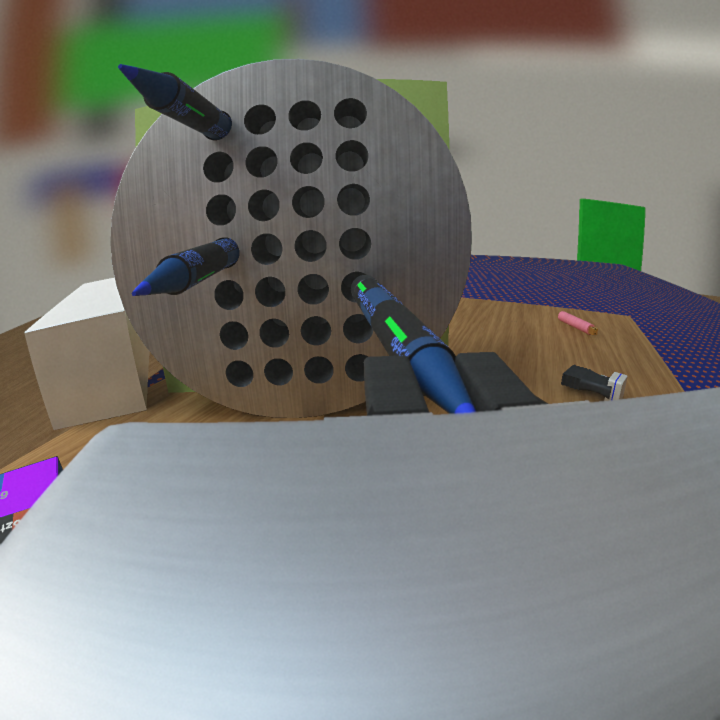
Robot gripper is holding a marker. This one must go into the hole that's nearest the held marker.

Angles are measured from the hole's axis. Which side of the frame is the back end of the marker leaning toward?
Right

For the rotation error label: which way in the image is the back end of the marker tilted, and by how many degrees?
Right, 5.1°

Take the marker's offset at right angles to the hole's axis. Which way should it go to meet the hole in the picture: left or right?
Left

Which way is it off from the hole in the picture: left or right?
Right
